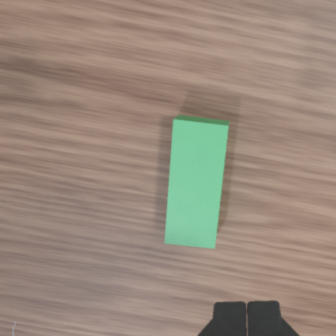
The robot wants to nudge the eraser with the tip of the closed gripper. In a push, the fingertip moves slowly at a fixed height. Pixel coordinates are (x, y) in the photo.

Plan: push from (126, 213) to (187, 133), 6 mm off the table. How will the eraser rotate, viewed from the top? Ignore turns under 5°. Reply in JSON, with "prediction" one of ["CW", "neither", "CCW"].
{"prediction": "CW"}
